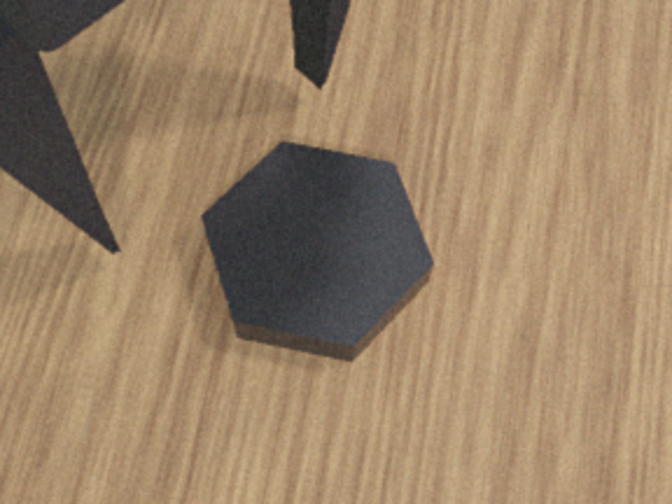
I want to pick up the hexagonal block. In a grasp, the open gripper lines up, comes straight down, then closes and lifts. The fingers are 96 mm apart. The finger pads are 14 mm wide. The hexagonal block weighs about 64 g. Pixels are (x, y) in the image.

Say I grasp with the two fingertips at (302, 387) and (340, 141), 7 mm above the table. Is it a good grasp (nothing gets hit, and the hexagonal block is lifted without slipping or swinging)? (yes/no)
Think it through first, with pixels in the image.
Way in: clear.
The fingers overlap it by 9 mm from their tips.
Width at the pads: 71 mm
Once gripped, the pads press on it head-on.
Weight: about 64 g
Center of mass: (316, 249), 3 mm horizontally from the middle of where it's gripped
The pads can hold that.
Answer: yes
